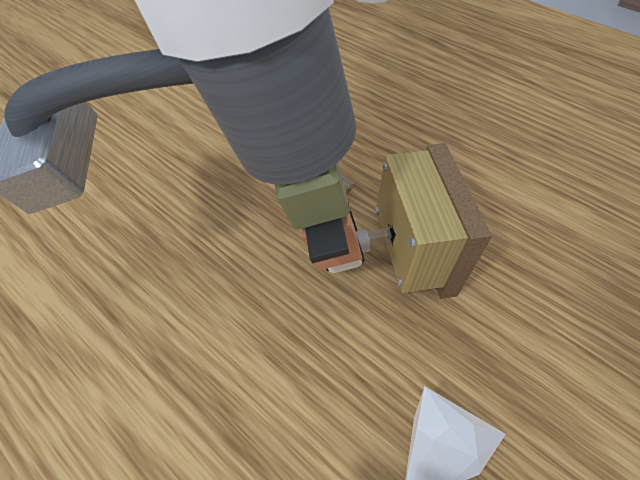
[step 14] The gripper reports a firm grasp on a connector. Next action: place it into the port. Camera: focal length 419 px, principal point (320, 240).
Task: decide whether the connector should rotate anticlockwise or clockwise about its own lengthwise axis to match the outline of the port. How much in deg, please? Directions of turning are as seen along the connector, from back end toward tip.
Can't tell exactly from this view: probably between 4° clockwise and 24° anticlockwise. A closer look or another angle would help.
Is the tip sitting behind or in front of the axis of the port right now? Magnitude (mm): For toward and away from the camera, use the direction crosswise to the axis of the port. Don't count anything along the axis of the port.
Can't tell exactly from this view: probably between 5 mm in front and 6 mm behind. I'd look again from closer, or from another side.
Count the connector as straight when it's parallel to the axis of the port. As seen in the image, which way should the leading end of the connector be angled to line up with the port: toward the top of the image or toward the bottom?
bottom
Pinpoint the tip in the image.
(389, 236)
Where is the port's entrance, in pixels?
(392, 235)
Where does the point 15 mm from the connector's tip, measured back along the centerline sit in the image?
(367, 240)
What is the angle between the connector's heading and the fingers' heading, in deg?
78
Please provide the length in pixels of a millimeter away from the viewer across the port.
0.4
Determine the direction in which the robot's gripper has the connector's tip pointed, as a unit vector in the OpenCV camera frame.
[0.98, -0.18, 0.08]
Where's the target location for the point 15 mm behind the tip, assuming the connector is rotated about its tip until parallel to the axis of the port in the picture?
(367, 239)
